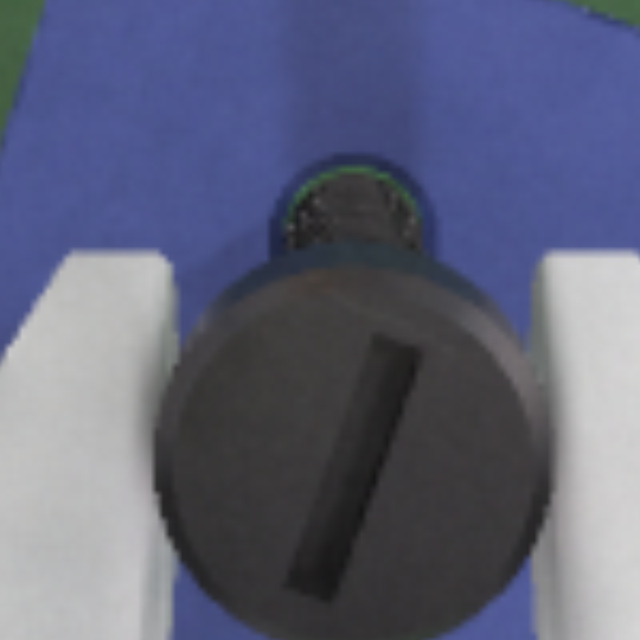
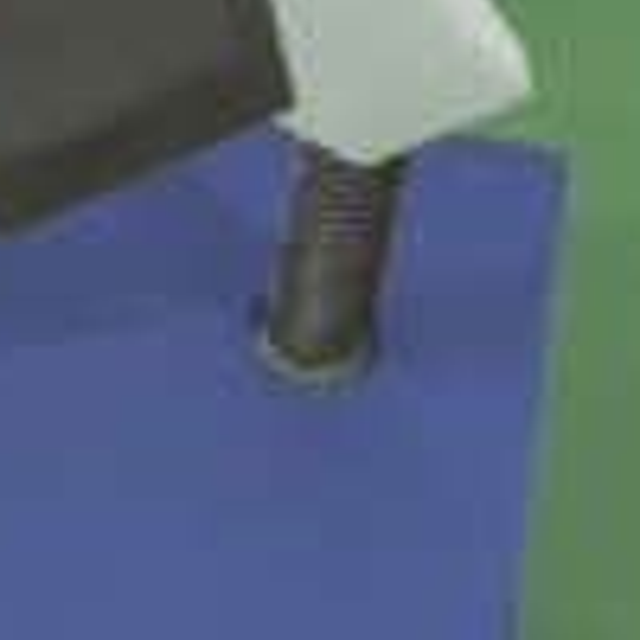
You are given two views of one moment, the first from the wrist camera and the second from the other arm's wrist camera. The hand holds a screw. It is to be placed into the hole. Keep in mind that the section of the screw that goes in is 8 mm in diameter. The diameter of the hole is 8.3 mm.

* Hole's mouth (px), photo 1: (353, 238)
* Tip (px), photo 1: (353, 236)
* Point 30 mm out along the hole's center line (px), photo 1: (357, 341)
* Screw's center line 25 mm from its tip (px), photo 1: (353, 317)
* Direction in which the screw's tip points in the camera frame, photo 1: [0.00, -0.22, 0.98]
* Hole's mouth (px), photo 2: (313, 332)
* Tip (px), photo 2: (315, 331)
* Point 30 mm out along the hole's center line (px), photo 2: (362, 92)
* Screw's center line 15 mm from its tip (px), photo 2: (339, 215)
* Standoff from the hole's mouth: 0.2 mm
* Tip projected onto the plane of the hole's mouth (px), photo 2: (315, 332)
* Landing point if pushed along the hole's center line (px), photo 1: (353, 236)
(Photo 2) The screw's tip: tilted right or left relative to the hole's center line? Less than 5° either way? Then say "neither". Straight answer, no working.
neither
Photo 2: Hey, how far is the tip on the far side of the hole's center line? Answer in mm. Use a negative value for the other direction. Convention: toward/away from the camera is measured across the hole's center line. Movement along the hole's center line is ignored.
0.1
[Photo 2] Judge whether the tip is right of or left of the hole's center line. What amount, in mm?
Right, 0.1 mm
